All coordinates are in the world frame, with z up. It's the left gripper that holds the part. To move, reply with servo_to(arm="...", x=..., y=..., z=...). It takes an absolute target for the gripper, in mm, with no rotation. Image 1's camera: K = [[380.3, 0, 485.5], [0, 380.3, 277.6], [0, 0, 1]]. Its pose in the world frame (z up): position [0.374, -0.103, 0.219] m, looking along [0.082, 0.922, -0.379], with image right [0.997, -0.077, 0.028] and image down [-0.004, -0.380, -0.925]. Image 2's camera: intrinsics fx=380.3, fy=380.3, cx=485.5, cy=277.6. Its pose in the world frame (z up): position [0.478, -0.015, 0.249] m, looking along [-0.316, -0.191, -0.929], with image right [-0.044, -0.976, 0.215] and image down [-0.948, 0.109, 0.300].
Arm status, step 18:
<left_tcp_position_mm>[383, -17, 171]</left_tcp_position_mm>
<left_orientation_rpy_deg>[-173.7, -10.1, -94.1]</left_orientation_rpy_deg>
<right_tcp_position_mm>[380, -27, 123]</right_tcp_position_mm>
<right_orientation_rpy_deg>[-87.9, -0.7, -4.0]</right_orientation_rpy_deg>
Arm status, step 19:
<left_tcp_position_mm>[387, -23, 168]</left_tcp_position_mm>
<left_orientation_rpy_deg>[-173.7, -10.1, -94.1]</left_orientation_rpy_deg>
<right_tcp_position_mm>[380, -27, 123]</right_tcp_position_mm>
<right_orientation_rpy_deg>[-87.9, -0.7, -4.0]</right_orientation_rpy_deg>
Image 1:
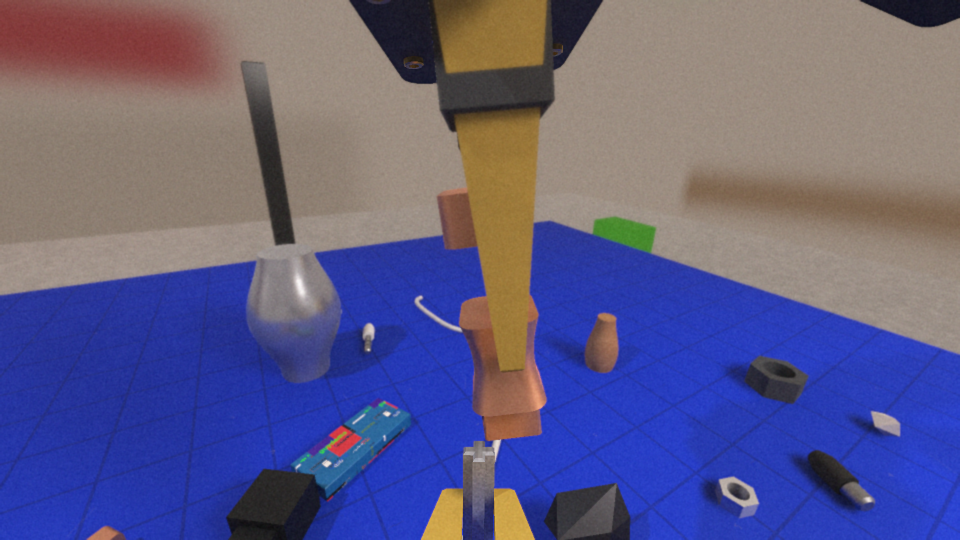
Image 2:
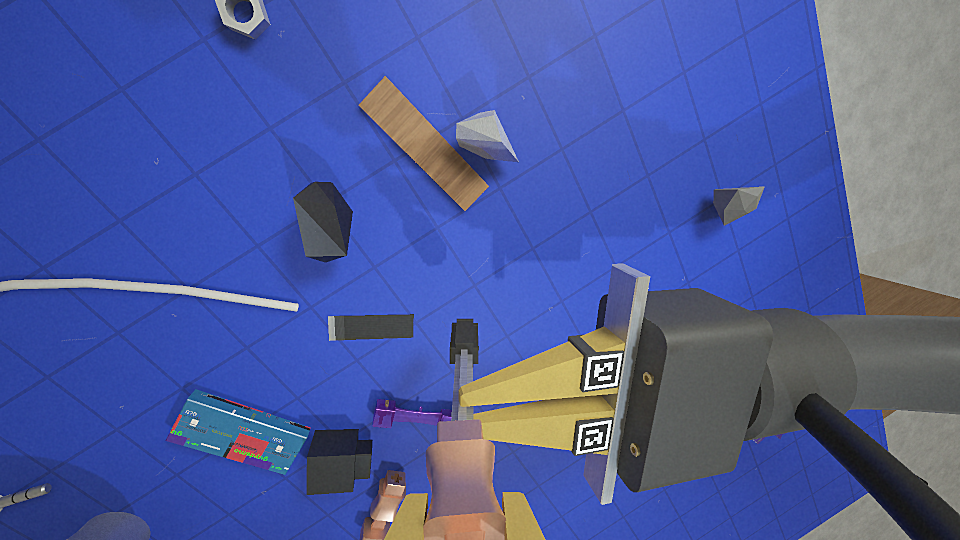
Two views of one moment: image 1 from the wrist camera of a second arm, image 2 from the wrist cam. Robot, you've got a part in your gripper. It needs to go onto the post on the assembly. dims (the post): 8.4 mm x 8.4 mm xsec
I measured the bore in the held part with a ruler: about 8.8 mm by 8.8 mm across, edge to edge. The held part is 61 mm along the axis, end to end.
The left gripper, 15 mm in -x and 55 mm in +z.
servo_to(arm="left", x=372, y=-23, z=223)

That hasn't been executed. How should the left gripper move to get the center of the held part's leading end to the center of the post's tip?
servo_to(arm="left", x=378, y=-25, z=160)
